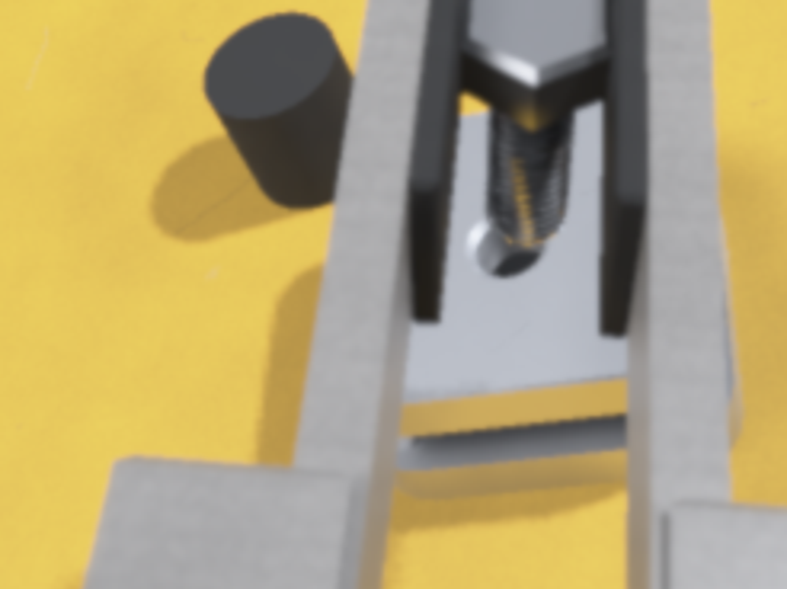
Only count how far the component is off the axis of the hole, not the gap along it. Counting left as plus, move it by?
3 mm
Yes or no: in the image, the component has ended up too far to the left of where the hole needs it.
No
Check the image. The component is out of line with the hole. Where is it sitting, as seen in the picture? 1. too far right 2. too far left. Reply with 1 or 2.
1
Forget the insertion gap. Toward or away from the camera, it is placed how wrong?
Too much toward the camera
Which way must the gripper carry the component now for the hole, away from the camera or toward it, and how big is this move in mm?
Away from the camera, 19 mm.
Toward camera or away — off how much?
19 mm toward the camera.
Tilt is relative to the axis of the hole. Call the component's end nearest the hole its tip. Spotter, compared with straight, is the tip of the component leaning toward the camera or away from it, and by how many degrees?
Away from the camera, 7°
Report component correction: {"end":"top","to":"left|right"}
{"end":"top","to":"left"}
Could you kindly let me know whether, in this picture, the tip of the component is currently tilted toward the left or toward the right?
The tip is tilted toward the left.
